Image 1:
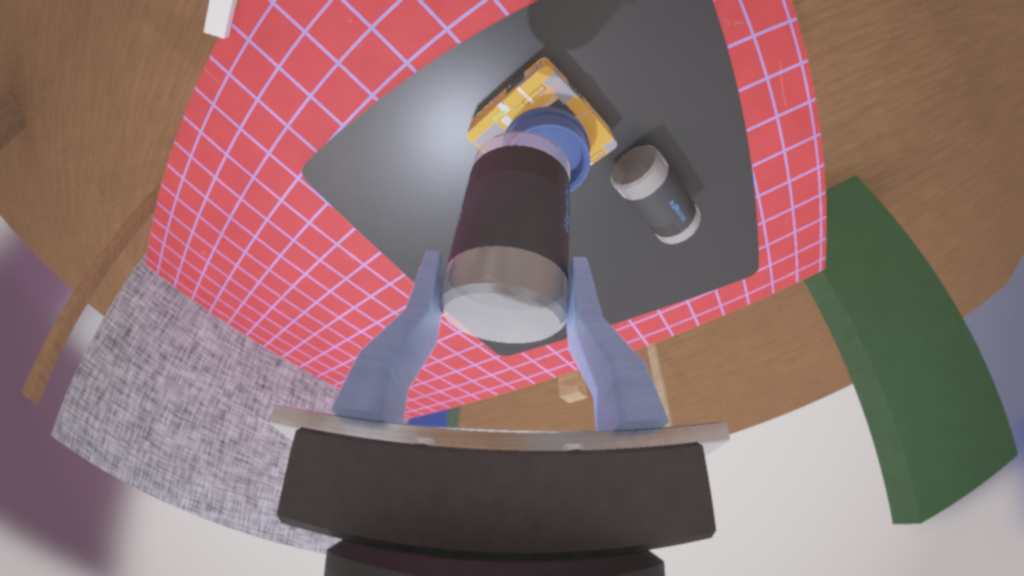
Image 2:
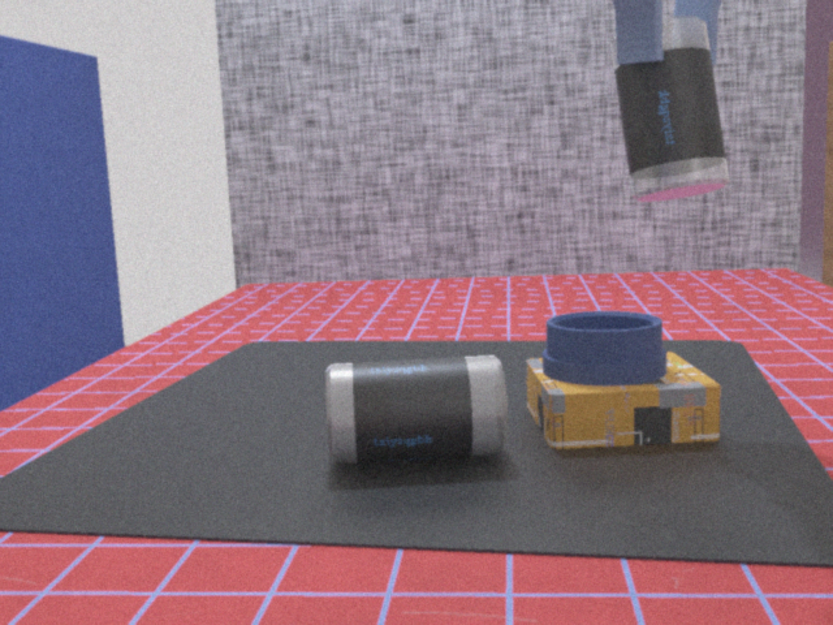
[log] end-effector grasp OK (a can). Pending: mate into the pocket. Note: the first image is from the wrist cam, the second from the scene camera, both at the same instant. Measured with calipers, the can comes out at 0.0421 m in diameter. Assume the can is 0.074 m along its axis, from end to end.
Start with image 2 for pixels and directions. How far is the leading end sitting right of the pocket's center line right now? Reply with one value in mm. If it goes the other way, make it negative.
+34.3

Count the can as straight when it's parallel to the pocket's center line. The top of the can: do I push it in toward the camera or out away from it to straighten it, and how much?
In toward the camera, 10 degrees

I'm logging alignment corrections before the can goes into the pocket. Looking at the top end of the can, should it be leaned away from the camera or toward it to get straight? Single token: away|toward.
toward
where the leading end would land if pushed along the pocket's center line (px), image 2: [680, 320]
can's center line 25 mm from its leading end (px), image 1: [516, 208]
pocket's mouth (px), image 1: [548, 163]
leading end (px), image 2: [680, 192]

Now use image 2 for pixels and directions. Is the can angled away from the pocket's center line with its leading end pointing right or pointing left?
right
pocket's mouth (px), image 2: [603, 320]
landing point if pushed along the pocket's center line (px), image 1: [521, 118]
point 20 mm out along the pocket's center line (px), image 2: [603, 277]
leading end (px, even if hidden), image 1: [521, 167]
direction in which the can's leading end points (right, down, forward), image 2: [0.13, 0.99, -0.04]
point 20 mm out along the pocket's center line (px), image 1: [550, 180]
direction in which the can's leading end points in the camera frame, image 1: [0.11, -0.87, 0.49]

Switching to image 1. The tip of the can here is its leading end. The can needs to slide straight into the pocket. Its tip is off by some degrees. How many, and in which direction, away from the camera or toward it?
11 degrees, toward the camera.

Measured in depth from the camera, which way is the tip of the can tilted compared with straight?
Toward the camera
